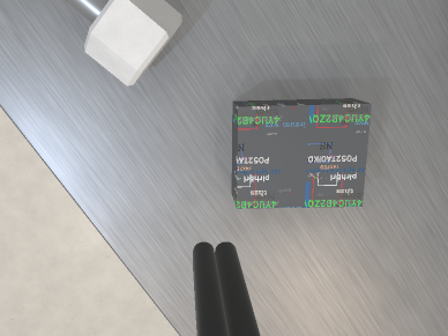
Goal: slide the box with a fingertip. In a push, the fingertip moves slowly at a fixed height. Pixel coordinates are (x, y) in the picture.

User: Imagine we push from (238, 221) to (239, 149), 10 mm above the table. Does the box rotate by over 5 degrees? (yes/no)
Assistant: yes
